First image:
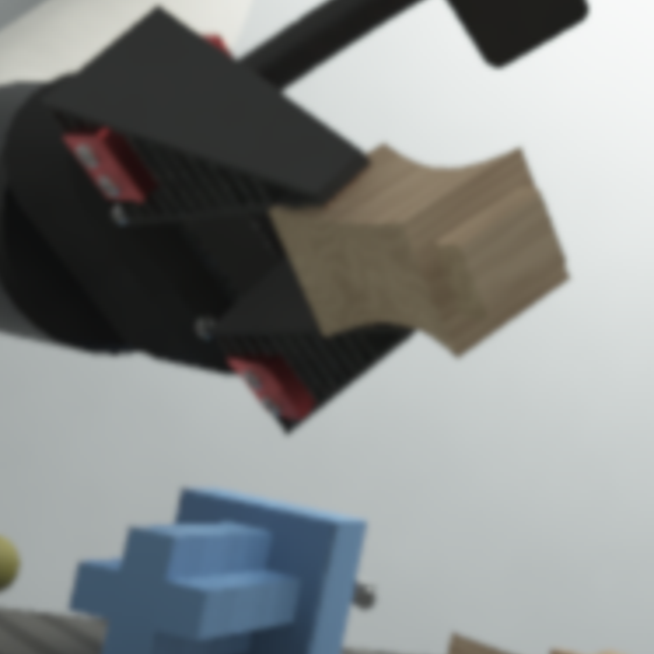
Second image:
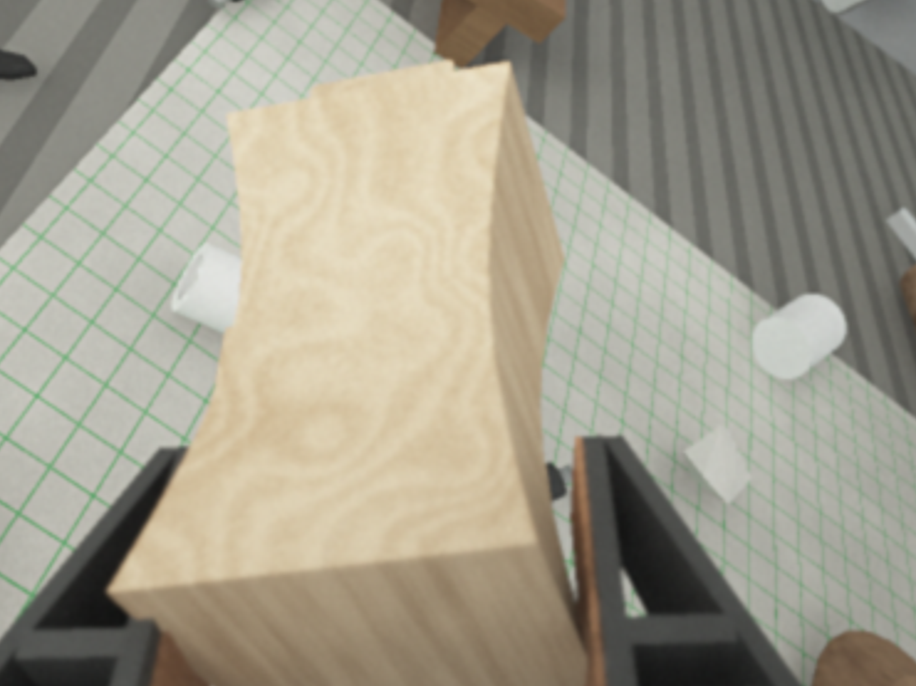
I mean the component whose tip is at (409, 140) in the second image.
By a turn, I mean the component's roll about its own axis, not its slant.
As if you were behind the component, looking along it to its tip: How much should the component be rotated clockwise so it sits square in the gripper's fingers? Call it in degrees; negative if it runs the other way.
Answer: 11
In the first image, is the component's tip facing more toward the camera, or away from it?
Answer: toward
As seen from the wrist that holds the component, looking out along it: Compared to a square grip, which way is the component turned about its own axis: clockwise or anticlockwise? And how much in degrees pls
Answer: anticlockwise, 11 degrees
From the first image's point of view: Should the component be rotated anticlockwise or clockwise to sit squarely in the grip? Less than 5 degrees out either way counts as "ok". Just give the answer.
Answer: anticlockwise
